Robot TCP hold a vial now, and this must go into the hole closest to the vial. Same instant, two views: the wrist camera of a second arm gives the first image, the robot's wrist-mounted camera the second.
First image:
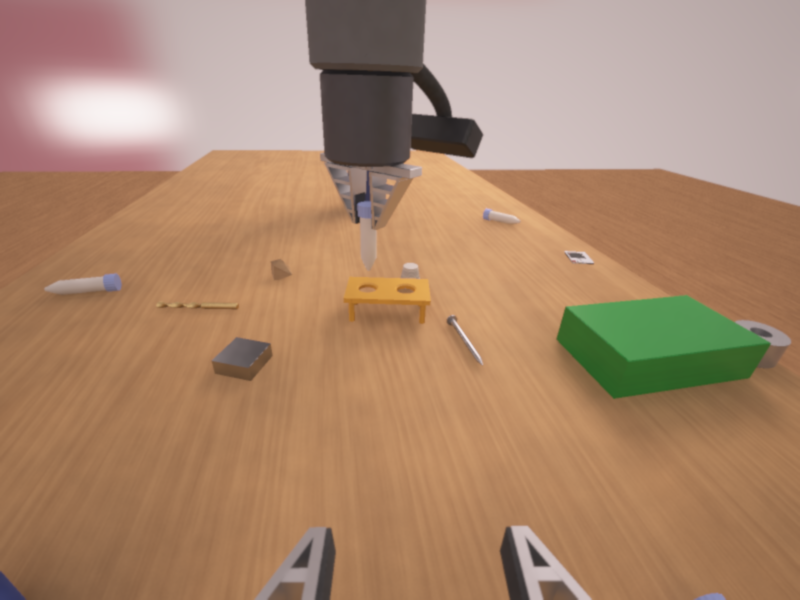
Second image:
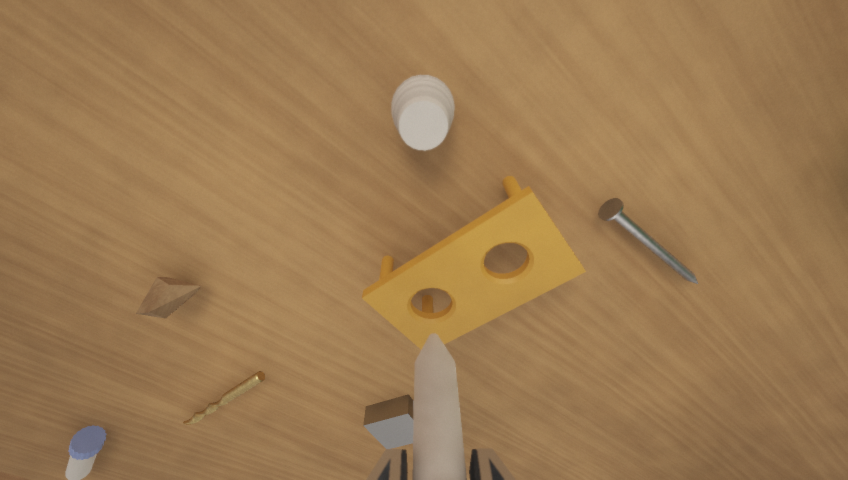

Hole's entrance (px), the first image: [367, 287]
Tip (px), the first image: [368, 270]
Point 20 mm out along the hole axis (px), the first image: [367, 265]
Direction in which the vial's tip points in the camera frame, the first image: [-0.03, 0.87, 0.49]
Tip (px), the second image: [433, 336]
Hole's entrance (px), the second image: [431, 306]
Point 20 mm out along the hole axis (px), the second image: [433, 350]
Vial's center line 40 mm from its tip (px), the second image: [439, 467]
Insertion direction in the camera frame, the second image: [0.00, -0.54, 0.84]
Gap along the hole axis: 15.6 mm
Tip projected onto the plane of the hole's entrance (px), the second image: [432, 303]
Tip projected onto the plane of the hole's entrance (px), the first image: [368, 286]
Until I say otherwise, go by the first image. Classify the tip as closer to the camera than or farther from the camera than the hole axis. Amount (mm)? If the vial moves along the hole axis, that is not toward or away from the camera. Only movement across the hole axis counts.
Farther, 0.9 mm
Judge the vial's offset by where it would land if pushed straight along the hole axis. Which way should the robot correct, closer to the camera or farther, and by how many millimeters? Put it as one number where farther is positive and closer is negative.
-0.9 mm
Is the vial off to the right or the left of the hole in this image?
The right
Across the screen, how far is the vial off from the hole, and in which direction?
1.1 mm to the right
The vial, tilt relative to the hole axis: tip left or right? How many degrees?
0°
